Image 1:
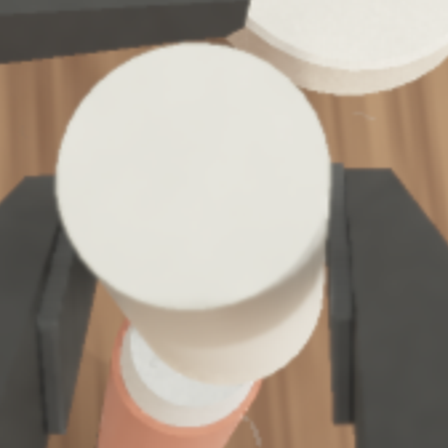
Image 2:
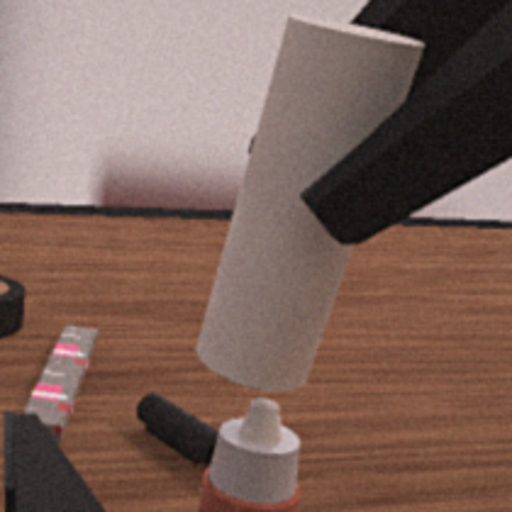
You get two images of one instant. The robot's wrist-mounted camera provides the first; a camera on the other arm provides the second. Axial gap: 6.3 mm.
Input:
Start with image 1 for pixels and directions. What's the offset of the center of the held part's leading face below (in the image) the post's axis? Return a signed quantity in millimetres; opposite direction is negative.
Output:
-3
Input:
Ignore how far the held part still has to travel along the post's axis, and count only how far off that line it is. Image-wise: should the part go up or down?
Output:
Down
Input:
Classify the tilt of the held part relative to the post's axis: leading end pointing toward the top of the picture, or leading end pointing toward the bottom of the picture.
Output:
Up
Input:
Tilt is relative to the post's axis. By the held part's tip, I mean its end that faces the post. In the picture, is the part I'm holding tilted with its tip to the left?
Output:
No
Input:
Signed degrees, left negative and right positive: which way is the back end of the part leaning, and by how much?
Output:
-7.6°
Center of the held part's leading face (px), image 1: (227, 289)
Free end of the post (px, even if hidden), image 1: (200, 330)
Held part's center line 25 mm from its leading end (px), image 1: (214, 243)
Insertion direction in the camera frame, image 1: [-0.20, 0.37, 0.91]
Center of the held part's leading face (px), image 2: (251, 363)
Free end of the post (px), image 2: (265, 404)
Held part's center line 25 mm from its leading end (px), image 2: (296, 217)
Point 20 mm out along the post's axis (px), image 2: (285, 286)
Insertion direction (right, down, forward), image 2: [-0.08, 0.94, 0.34]
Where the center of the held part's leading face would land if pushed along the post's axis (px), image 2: (245, 398)
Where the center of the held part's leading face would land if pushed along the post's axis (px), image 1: (221, 303)
